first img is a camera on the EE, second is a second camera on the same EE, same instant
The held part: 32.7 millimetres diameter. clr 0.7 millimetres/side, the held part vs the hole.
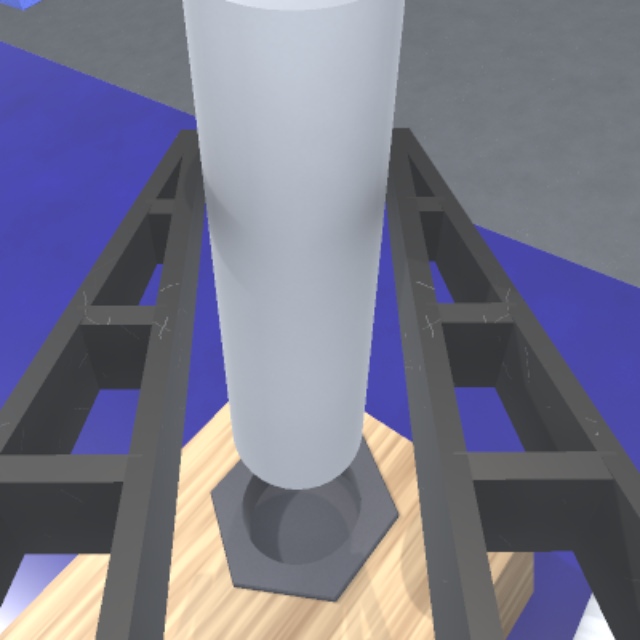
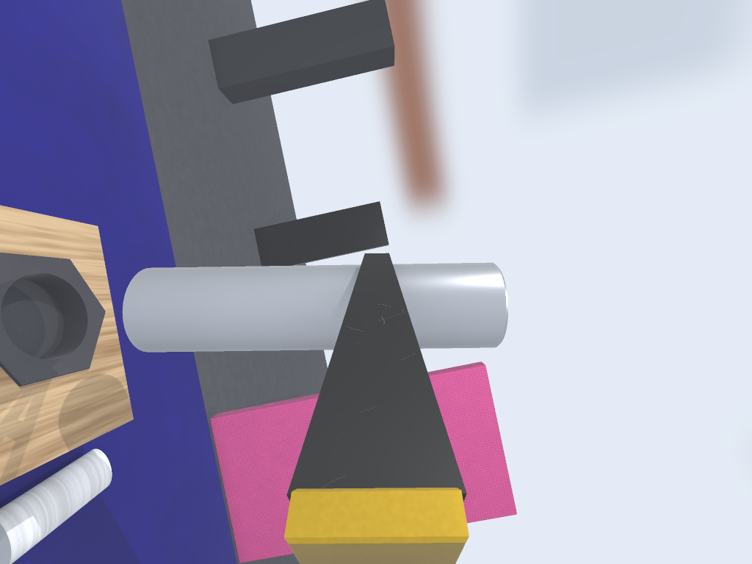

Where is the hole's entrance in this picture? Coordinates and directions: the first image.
[301, 501]

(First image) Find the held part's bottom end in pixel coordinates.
[297, 423]

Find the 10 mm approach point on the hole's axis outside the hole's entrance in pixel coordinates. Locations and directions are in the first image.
[294, 482]

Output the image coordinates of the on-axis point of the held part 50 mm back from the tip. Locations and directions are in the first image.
[296, 302]

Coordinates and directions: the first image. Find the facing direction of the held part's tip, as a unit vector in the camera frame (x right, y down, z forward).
[0.01, 0.76, 0.65]

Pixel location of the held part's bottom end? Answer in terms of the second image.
[152, 309]

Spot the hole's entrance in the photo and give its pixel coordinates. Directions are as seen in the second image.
[49, 315]

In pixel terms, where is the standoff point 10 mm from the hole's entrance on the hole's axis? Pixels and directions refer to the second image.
[73, 310]

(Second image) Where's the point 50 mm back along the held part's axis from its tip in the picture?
[279, 307]

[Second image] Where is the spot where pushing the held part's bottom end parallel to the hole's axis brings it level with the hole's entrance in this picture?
[57, 329]

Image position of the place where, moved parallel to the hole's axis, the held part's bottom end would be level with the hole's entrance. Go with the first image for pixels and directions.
[322, 507]

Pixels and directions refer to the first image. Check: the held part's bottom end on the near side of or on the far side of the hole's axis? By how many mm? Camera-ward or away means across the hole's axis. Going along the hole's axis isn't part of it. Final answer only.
Near side, 4 mm

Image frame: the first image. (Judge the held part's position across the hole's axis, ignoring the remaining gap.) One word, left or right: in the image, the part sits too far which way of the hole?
right

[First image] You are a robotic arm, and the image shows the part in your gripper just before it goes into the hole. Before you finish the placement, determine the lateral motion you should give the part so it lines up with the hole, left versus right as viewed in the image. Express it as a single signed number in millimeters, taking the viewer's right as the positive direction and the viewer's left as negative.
-5 mm

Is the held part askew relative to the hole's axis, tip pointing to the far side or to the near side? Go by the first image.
Far side

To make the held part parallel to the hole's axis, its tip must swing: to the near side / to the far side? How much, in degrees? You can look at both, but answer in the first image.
Near side, 8 deg

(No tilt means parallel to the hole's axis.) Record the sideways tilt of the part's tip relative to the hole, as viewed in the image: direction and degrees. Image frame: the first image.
Left, 8°
